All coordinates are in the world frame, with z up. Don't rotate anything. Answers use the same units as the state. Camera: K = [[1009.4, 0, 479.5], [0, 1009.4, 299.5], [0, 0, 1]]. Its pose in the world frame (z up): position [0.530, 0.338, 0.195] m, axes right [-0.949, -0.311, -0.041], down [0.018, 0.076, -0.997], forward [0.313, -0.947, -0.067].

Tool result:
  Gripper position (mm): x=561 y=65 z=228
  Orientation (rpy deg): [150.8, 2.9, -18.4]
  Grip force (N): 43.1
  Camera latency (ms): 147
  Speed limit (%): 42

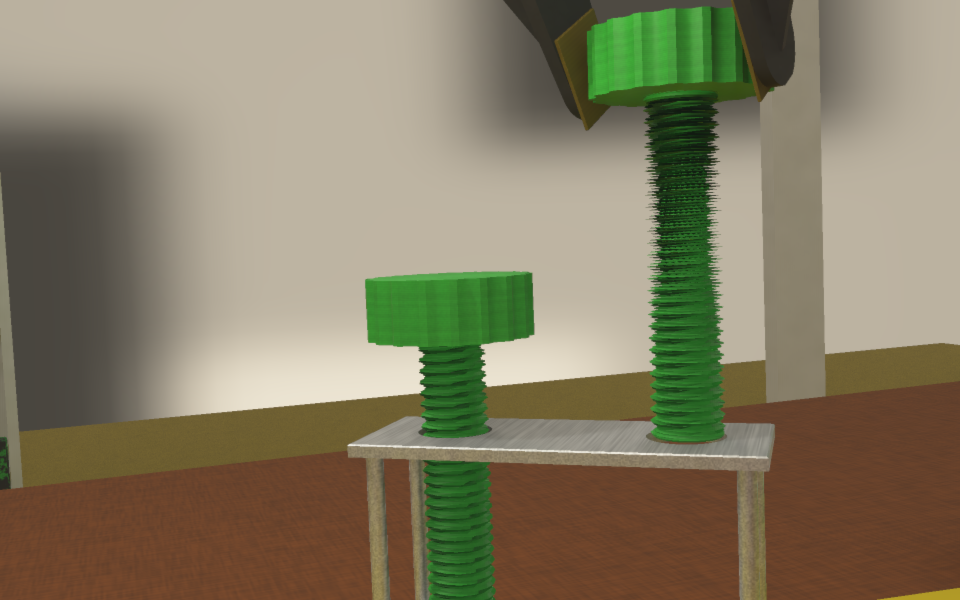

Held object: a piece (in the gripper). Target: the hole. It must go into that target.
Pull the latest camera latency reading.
147 ms

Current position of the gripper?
x=561 y=65 z=228

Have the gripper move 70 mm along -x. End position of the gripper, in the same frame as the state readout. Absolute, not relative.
x=491 y=65 z=228
